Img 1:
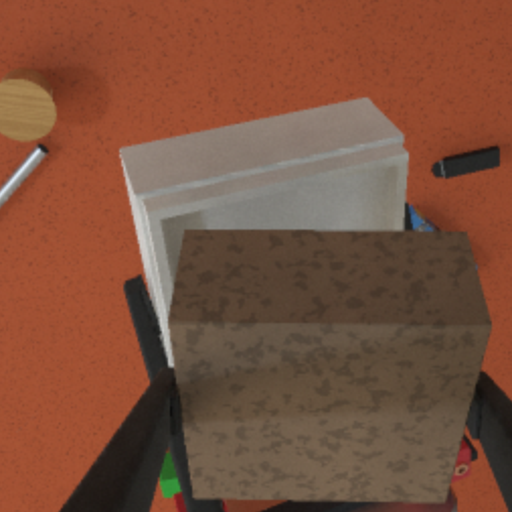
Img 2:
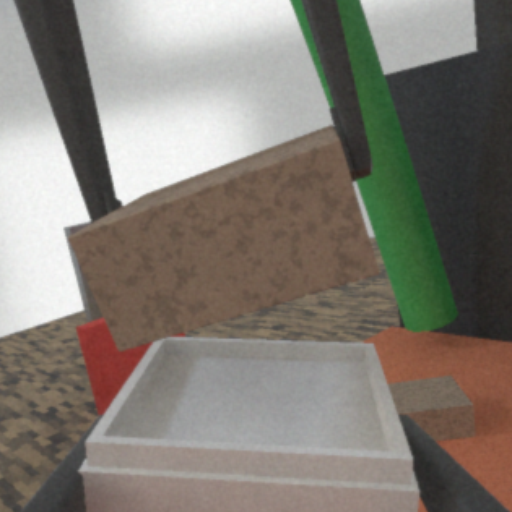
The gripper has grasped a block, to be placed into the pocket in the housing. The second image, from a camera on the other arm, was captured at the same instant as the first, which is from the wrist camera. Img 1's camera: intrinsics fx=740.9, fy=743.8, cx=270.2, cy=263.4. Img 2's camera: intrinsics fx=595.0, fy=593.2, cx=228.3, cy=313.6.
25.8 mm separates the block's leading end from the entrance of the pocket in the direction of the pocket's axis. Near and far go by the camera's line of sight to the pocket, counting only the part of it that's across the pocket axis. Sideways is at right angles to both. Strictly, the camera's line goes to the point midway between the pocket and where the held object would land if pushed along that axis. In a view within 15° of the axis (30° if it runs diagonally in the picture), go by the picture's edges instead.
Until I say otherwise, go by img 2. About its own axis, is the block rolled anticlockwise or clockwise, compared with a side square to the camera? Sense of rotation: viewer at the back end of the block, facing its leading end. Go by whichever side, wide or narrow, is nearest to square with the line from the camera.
clockwise

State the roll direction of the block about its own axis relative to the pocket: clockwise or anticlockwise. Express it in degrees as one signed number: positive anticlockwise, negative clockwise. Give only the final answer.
-2

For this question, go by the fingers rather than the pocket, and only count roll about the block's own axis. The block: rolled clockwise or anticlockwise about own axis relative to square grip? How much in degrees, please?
0 degrees

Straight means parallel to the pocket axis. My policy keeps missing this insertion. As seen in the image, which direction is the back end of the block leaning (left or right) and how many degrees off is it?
Left, 20 degrees

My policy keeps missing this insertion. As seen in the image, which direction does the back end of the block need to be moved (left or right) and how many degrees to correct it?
Right, 20 degrees

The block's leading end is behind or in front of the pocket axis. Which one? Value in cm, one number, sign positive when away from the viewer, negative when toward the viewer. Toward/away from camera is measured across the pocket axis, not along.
+0.9

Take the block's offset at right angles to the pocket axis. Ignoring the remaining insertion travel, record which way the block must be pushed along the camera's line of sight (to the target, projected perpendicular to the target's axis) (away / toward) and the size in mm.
Toward, 9 mm

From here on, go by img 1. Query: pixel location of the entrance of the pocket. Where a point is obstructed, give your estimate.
(288, 286)

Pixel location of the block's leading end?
(320, 327)

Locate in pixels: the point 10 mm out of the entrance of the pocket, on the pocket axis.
(301, 310)

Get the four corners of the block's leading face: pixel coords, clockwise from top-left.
(184, 227), (466, 230), (429, 407), (204, 404)

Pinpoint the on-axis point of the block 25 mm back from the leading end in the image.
(323, 415)

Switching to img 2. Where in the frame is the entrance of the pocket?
(255, 383)

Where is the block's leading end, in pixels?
(256, 276)

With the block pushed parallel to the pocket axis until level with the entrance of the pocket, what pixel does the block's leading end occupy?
(255, 370)

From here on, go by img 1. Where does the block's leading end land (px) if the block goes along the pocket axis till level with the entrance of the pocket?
(284, 261)

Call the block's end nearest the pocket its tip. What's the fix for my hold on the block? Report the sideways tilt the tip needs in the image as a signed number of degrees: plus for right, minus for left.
-19°

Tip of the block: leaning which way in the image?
Right
